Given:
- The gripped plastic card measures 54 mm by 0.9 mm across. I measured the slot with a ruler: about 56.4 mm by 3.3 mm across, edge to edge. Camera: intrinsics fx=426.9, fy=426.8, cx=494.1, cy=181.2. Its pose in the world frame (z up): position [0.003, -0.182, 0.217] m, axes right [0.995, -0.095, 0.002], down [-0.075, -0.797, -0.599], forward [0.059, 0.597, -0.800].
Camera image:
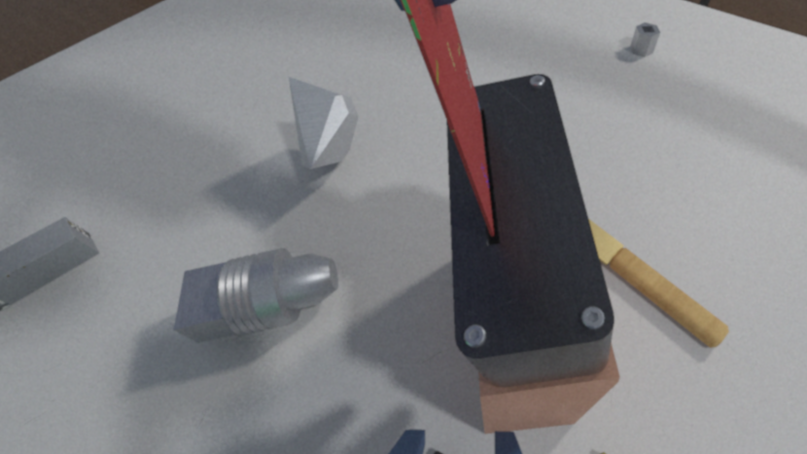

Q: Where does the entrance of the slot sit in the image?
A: (485, 168)
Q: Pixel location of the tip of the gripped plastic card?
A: (485, 165)
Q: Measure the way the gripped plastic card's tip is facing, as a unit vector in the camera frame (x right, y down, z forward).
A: [0.17, 0.58, 0.80]
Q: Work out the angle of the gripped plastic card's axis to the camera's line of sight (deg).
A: 39°
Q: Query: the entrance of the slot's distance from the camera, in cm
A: 14.2 cm
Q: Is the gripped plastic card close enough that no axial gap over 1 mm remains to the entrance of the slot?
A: yes
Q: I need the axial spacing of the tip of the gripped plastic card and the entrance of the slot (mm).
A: 0 mm
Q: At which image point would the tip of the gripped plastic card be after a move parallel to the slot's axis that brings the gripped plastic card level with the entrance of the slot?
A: (485, 166)
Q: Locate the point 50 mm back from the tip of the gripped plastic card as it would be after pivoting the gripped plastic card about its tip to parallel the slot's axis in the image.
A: (445, 40)
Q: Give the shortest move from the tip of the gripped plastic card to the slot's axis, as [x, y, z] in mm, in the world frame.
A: [0.0, -1.2, 0.0]
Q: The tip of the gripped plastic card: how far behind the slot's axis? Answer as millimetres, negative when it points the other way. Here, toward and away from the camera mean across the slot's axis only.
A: +1
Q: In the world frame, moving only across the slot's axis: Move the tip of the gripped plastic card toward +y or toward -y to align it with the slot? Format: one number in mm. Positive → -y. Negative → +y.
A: +1
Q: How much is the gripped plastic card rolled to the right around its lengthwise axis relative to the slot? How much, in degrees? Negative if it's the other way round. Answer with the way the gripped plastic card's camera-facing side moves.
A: 0
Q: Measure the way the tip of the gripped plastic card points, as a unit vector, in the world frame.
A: [0.18, 0.00, -0.98]
